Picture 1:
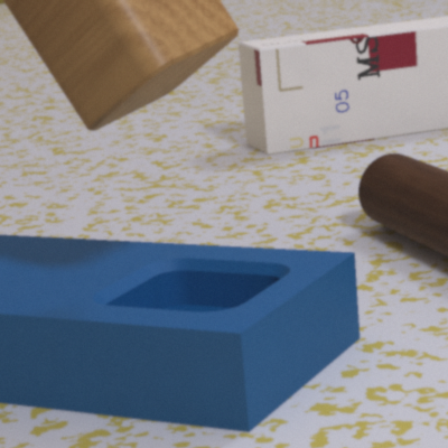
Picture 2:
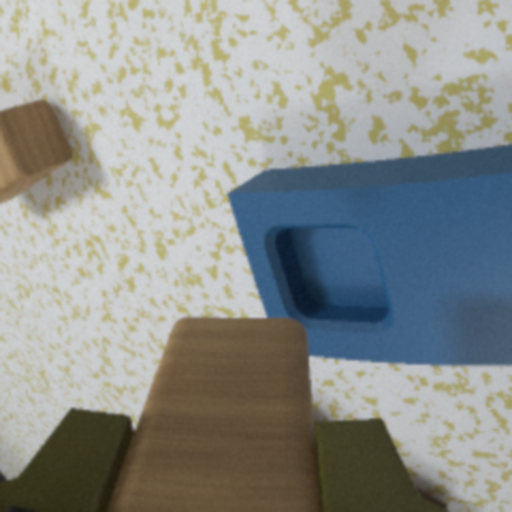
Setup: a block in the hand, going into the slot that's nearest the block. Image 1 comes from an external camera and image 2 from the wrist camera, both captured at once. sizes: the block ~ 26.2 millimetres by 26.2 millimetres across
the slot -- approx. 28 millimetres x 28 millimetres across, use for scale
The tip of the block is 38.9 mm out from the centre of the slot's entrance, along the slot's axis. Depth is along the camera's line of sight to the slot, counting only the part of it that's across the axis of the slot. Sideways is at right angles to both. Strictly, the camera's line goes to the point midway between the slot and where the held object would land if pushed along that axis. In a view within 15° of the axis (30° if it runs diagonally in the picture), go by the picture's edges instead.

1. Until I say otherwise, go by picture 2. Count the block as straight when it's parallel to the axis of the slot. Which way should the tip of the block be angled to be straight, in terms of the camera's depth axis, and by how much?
Toward the camera, 26°

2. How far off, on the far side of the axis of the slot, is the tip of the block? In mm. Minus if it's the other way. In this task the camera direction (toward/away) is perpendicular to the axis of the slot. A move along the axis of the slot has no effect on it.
-1.4

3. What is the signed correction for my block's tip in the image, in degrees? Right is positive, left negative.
20°

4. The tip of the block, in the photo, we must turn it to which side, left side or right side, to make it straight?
right

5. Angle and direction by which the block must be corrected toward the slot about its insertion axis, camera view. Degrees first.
13° counterclockwise
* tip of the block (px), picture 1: [165, 82]
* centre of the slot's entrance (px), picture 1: [192, 283]
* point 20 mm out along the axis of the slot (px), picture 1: [182, 182]
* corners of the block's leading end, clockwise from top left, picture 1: [86, 135], [159, 71], [244, 30], [170, 93]
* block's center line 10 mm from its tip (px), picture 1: [135, 37]
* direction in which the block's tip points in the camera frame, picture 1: [0.55, 0.84, 0.03]
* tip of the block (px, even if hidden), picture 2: [241, 370]
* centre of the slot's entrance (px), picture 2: [326, 280]
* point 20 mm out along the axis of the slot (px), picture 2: [286, 324]
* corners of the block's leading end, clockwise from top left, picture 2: [174, 316], [303, 318], [306, 415], [186, 413]
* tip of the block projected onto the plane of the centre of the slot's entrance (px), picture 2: [330, 278]
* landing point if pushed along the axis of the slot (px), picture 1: [185, 284]

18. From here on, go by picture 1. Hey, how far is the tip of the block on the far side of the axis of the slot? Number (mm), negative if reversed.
-0.1
